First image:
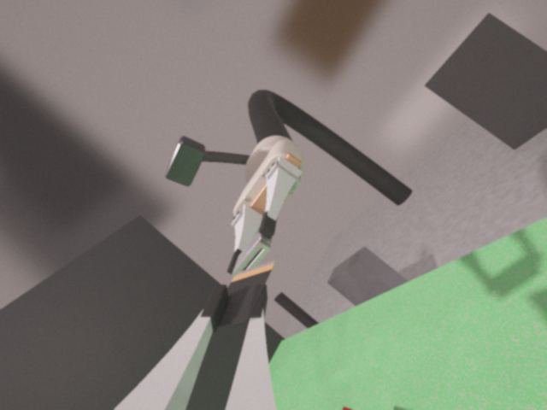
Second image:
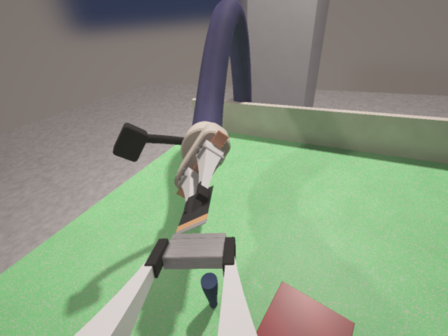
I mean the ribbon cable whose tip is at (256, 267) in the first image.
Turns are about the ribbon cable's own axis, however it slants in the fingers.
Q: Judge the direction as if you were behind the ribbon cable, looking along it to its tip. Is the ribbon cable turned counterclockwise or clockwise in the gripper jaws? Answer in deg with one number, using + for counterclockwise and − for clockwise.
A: +24.4
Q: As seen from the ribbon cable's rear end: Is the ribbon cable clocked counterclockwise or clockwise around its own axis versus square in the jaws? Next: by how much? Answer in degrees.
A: counterclockwise, 24.4°
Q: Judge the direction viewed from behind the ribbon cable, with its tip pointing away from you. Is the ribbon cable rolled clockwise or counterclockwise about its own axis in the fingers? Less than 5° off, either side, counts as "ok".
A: counterclockwise
